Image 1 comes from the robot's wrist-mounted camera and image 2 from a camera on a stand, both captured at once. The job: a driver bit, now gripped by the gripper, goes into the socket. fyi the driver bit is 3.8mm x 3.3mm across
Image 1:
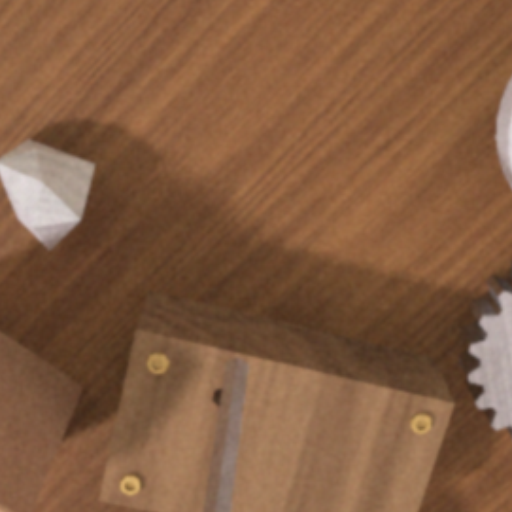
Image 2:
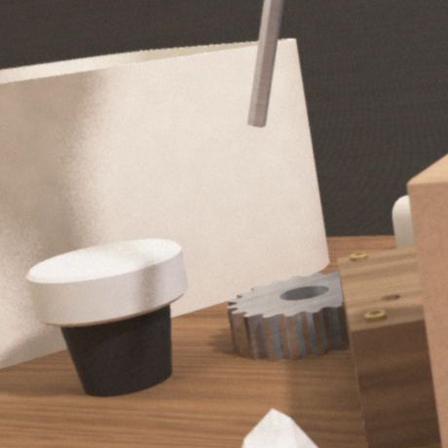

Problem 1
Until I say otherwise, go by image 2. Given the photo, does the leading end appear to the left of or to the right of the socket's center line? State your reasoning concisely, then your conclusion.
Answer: Leading end at [256, 125], socket at [390, 297]
Gap along the axis ≈ 40.7 mm
Pushed straight in, it lands at [287, 316]
Its miss has a component of 105.3 px to the left
Scale that way ≈ 4.74 px/mm
Offset = 105.3 / 4.74 = 22.2 mm
So: Left
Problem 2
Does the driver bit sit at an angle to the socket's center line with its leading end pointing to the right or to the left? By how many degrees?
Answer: 17 degrees left
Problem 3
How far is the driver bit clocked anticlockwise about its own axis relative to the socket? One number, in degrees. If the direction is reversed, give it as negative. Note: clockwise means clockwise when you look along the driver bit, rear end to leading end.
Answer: 13
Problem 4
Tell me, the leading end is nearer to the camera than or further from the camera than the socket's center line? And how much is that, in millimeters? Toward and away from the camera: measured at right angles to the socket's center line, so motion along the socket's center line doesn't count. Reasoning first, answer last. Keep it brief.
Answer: Image 2: leading end at [256, 125], socket at [390, 297]
Image 1: leading end at [237, 366], socket at [223, 397]
Let g be the gap along the axis, d the offset away from image 2's camera, and s the offset to the right in image 2
s ≈ -22.2 mm
In image 2 it looks 38.4 mm out along the axis: 0.96 g + 0.27 d + 0.01 s = 38.4
In image 1 it looks 1.7 mm across the axis (right is positive): 0.99 d - 0.16 s = 1.7
Solving: g = 40.8 mm, d = -1.9 mm
So: 1.9 mm nearer
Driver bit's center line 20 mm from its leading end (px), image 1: [225, 454]
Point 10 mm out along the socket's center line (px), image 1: [221, 417]
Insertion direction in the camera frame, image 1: [-0.05, -0.37, 0.93]
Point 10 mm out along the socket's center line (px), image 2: [384, 252]
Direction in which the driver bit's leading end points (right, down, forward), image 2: [-0.17, 0.97, 0.15]
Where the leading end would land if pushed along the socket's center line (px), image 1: [241, 290]
